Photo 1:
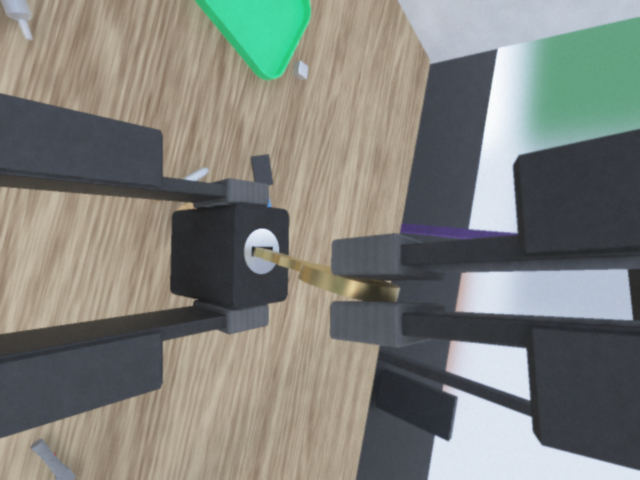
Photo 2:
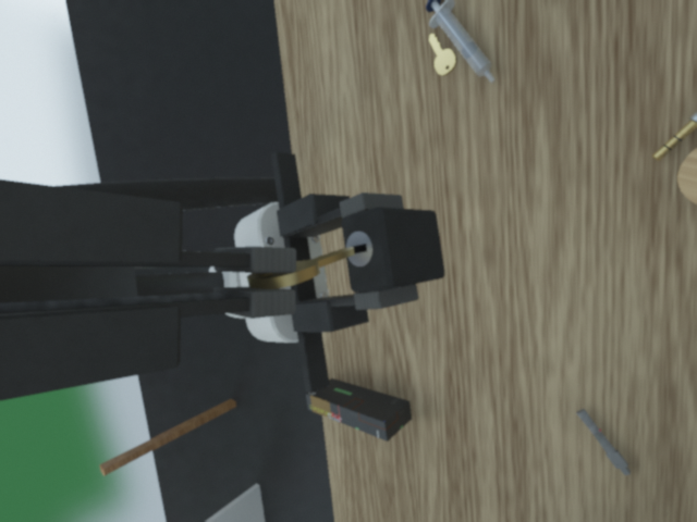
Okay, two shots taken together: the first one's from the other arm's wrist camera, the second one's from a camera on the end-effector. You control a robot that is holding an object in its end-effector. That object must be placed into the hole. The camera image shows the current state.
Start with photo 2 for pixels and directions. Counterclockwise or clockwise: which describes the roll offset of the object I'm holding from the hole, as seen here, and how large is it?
Clockwise, 7°.
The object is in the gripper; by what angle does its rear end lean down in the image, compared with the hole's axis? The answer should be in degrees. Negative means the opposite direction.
11
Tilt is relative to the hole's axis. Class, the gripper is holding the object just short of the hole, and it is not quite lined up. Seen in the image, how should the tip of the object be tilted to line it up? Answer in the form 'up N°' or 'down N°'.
down 11°
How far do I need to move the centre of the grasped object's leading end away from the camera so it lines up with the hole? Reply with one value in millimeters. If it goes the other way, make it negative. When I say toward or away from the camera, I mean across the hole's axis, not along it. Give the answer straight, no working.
-3
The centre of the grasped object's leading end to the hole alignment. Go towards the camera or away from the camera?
Towards
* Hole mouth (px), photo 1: (262, 251)
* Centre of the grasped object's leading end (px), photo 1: (256, 251)
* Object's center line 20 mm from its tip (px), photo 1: (306, 267)
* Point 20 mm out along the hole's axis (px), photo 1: (312, 253)
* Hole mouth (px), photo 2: (358, 249)
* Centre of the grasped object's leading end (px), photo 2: (351, 250)
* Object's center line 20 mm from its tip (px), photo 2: (314, 263)
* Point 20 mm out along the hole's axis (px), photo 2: (319, 251)
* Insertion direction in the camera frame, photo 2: [0.70, -0.07, 0.71]
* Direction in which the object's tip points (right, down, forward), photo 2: [0.66, -0.25, 0.71]
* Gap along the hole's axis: 1 mm
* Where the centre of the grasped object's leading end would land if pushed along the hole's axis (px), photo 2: (353, 250)
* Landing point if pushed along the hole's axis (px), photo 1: (254, 251)
